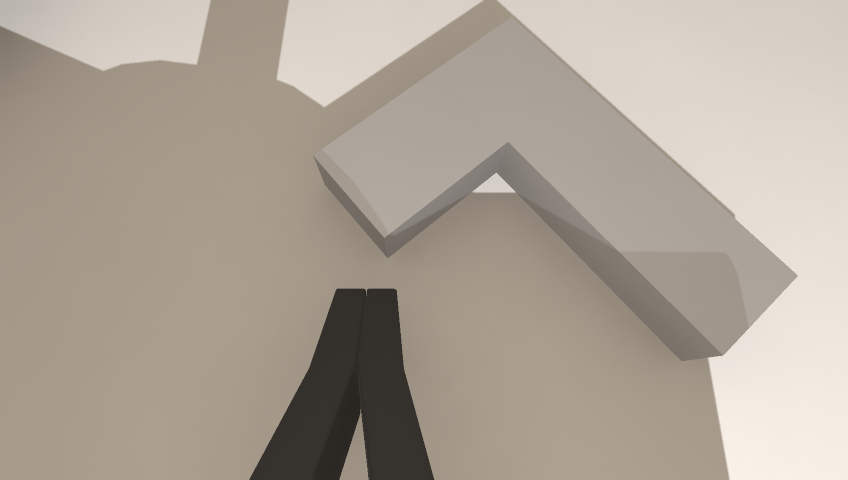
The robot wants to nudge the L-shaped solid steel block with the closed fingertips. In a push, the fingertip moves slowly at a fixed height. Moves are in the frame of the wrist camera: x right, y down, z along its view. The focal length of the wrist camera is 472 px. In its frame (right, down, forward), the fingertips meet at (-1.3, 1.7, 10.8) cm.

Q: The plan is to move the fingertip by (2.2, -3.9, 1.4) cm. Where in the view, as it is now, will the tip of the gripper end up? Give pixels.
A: (460, 154)

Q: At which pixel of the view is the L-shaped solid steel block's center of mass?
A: (539, 176)

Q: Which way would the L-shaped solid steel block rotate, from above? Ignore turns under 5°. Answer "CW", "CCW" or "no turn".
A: CW

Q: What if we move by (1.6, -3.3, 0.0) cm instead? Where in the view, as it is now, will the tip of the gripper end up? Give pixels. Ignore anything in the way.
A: (439, 168)

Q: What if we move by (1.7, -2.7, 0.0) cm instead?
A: (444, 193)

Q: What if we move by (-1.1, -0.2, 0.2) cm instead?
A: (320, 305)

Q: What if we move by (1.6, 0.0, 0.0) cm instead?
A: (438, 312)

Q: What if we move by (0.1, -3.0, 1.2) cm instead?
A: (377, 188)
